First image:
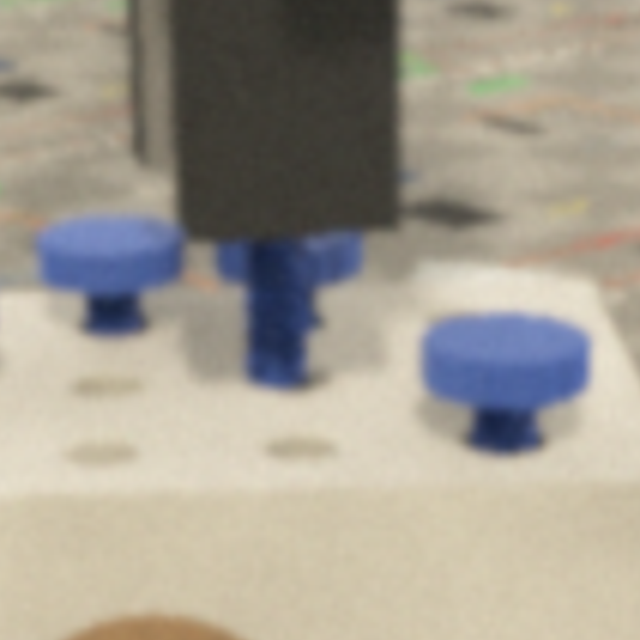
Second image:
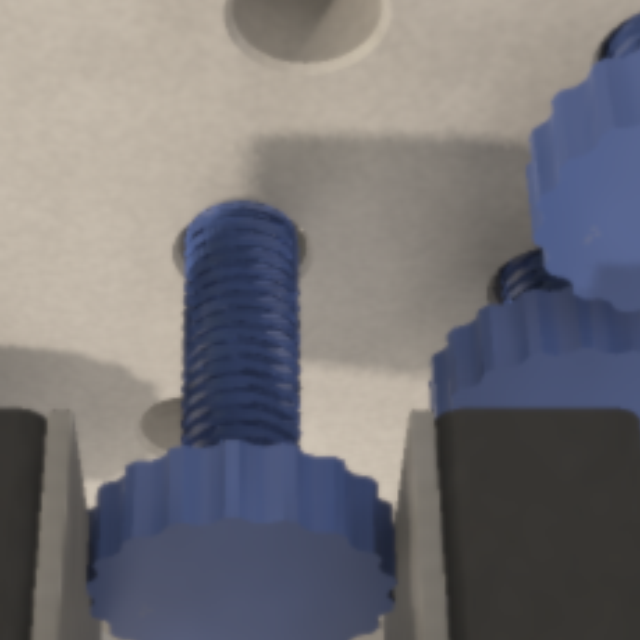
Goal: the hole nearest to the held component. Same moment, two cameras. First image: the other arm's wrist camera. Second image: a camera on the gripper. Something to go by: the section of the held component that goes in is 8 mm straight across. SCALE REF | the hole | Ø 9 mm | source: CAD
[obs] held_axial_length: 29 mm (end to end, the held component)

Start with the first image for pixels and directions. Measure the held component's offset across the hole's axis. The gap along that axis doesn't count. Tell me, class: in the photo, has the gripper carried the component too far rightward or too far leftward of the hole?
It has carried it too far leftward.
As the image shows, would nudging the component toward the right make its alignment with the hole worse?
No
